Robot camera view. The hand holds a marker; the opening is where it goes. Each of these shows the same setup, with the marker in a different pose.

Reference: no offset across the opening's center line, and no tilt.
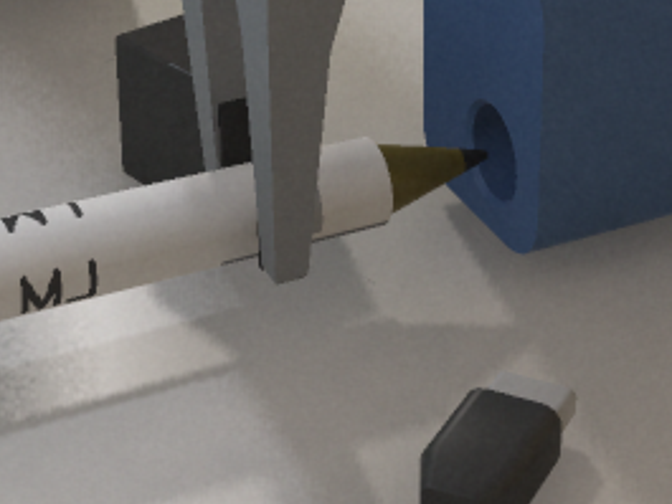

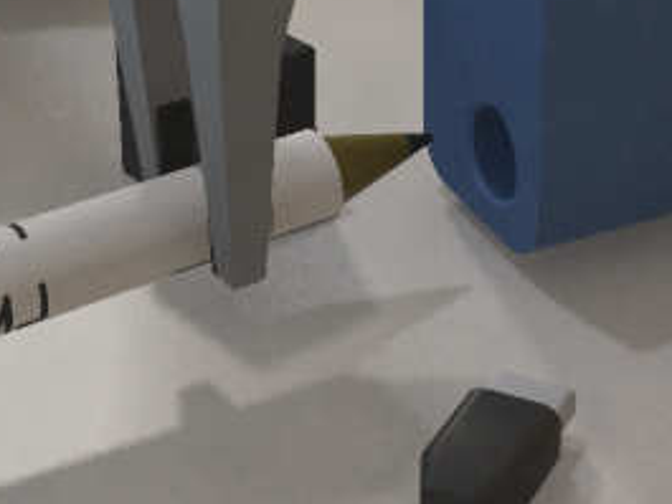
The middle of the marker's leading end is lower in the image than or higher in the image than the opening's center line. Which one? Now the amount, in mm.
Higher, 5.0 mm
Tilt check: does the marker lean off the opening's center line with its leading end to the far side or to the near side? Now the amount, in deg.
Far side, 4°
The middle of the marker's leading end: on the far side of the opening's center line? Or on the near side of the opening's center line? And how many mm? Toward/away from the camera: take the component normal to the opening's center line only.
Near side, 3.2 mm
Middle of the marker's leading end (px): [430, 136]
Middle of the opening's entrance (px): [490, 153]
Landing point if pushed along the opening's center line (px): [491, 123]
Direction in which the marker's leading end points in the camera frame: [0.80, -0.23, 0.55]
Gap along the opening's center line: 11.4 mm
